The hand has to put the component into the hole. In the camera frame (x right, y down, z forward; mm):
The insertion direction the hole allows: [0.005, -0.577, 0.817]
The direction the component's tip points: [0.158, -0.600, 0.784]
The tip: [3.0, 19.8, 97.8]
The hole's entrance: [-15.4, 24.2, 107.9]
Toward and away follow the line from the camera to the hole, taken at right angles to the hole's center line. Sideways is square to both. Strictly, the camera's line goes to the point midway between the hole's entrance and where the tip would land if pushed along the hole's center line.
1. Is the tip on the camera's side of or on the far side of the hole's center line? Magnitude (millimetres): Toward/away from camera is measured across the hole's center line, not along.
11 mm to the camera's side
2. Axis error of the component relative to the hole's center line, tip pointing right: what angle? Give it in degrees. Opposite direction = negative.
9
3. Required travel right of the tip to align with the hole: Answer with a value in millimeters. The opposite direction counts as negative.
-18
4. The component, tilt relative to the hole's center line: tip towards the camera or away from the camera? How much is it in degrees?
3° towards
